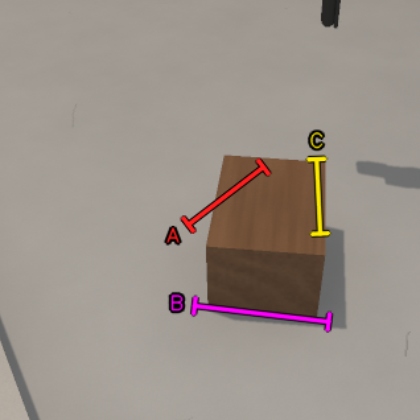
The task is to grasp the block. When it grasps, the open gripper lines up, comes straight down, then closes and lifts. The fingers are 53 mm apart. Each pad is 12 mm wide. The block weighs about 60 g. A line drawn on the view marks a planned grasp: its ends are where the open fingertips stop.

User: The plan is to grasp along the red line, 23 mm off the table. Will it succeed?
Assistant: No.
